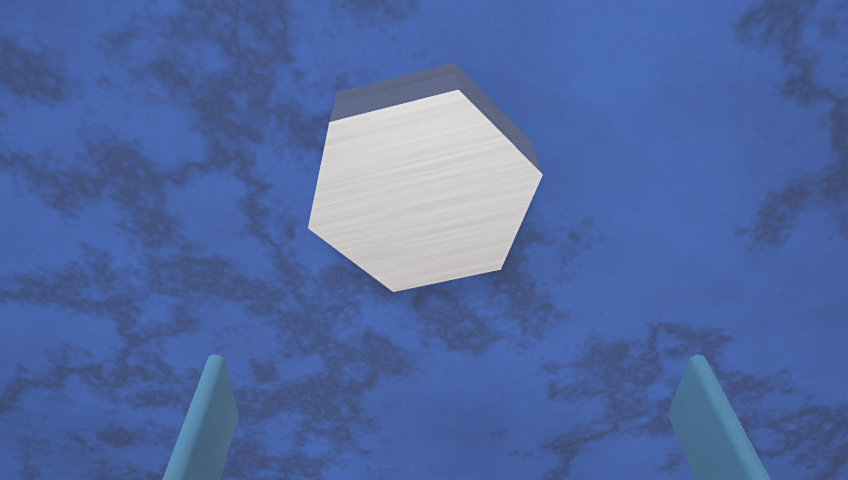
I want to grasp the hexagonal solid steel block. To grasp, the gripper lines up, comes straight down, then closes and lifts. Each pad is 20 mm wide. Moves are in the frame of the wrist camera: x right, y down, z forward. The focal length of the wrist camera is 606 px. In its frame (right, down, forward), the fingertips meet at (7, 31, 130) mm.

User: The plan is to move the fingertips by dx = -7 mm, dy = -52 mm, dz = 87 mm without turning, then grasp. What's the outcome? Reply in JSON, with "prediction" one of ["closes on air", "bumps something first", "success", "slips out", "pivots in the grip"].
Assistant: {"prediction": "success"}

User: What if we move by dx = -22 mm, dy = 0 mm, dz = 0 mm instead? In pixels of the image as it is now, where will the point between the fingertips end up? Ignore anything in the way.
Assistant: (355, 384)
